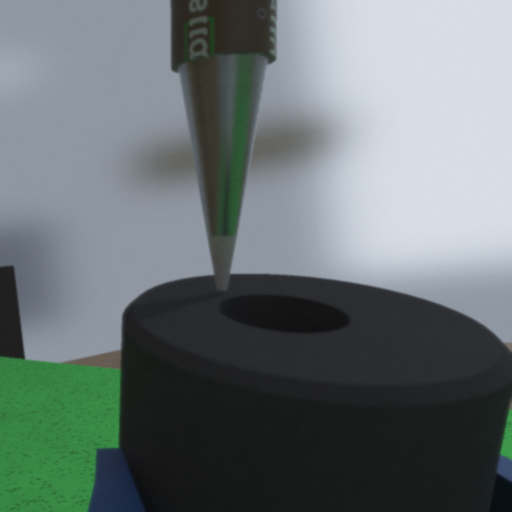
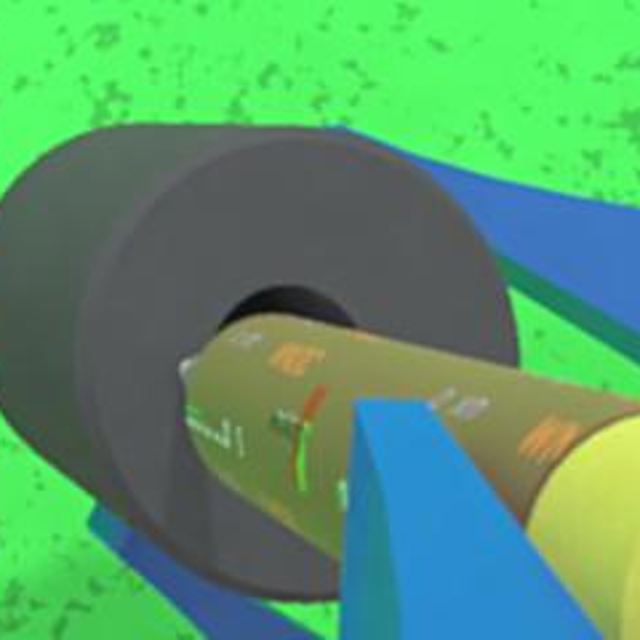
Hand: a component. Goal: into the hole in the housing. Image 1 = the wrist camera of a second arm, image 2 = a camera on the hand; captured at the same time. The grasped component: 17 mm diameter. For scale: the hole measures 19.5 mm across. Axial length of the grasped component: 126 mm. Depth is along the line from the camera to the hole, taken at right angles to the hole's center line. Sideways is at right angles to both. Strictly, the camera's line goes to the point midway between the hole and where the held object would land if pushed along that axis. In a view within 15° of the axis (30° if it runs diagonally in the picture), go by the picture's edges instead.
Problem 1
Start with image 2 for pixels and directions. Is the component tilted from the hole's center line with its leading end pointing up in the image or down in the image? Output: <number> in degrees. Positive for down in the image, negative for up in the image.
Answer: 0.2
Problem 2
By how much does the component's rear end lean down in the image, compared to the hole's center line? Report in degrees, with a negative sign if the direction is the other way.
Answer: -0.2
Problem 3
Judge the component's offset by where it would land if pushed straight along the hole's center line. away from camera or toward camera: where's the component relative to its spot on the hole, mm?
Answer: toward camera, 11.7 mm
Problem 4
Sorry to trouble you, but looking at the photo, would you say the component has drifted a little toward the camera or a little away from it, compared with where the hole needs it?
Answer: toward
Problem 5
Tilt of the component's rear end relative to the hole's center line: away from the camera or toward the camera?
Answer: toward
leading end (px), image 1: [221, 289]
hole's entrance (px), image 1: [282, 311]
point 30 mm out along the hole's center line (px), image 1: [300, 117]
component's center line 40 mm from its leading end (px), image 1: [222, 55]
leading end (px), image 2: [187, 369]
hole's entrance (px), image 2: [289, 370]
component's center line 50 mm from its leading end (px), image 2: [313, 424]
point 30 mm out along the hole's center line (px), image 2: [410, 415]
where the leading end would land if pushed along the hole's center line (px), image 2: [185, 368]
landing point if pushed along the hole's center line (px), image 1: [221, 293]
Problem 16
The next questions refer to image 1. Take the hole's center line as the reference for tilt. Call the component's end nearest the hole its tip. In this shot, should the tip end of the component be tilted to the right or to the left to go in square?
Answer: It should be tilted to the left.
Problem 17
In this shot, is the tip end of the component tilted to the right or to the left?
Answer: It's tilted to the right.
